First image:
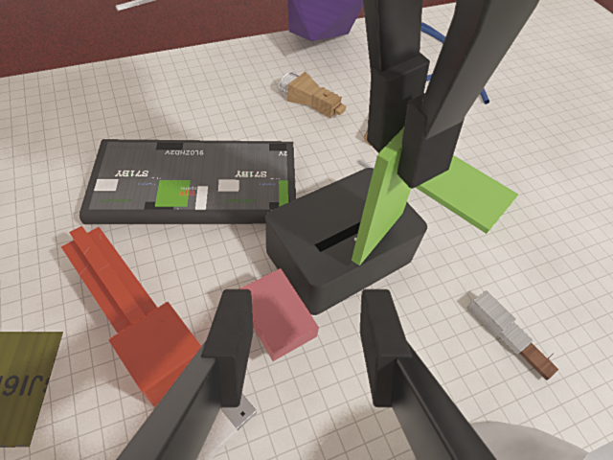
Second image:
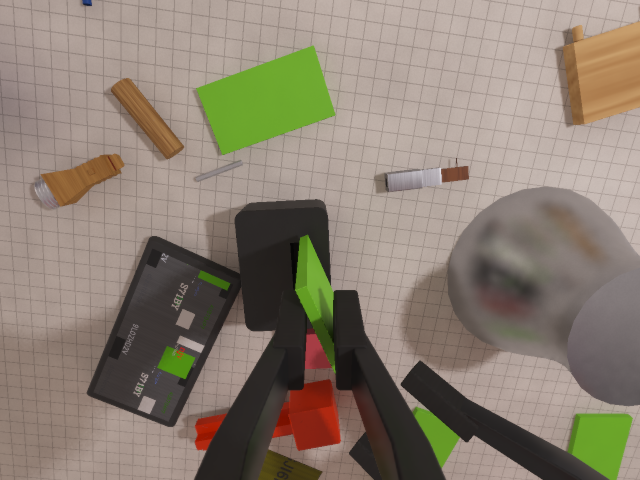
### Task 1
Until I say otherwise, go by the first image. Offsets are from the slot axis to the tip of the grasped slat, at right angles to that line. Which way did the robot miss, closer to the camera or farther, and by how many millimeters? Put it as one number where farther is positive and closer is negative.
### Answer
-2.9 mm
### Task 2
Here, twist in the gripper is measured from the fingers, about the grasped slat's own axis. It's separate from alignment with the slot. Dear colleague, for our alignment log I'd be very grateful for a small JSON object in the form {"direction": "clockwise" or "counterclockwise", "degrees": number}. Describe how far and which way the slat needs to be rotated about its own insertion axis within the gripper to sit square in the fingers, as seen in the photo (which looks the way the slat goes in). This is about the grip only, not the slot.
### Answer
{"direction": "clockwise", "degrees": 23}
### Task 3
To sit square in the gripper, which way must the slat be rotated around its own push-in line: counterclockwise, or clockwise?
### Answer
It must be rotated clockwise, by 23 degrees.
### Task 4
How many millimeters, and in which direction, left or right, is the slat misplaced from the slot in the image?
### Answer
14.4 mm, right
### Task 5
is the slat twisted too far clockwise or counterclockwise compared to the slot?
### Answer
counterclockwise
